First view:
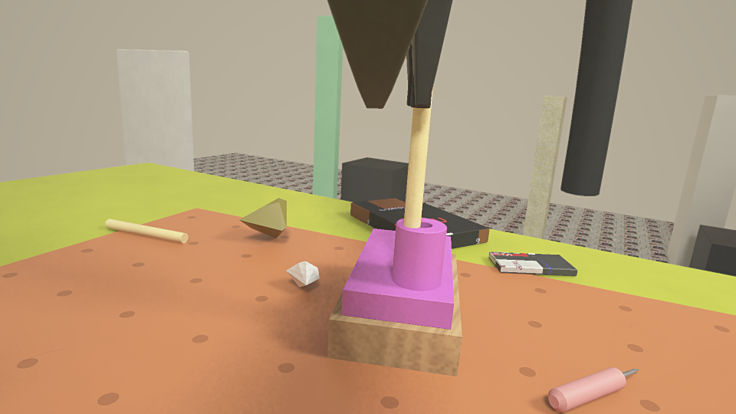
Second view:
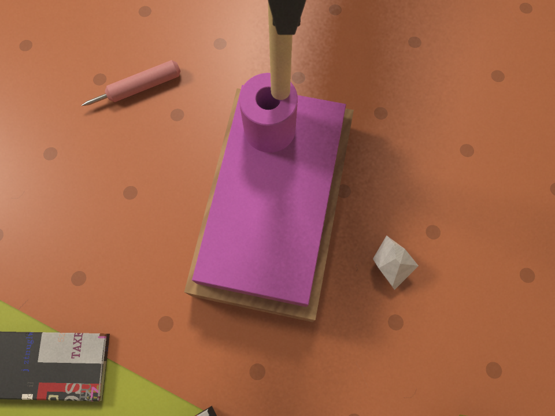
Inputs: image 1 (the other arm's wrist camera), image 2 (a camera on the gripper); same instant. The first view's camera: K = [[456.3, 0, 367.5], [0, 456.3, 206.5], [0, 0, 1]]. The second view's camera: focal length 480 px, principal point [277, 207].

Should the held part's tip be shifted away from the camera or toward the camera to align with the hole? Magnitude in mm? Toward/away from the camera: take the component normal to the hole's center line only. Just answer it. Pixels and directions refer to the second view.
2.7 mm toward
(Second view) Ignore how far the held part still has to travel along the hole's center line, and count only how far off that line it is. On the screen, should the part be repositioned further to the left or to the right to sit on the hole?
It should be repositioned further to the left.
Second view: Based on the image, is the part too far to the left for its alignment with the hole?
No
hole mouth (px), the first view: [421, 224]
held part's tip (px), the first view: [412, 225]
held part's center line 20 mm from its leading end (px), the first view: [415, 180]
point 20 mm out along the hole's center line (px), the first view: [425, 179]
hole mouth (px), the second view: [268, 98]
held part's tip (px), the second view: [280, 91]
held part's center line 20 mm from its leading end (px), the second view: [280, 61]
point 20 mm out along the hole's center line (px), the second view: [267, 68]
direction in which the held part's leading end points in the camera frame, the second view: [0.00, 0.27, 0.96]
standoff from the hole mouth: 0.1 mm
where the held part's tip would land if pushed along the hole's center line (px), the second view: [280, 91]
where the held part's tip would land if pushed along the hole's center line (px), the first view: [411, 225]
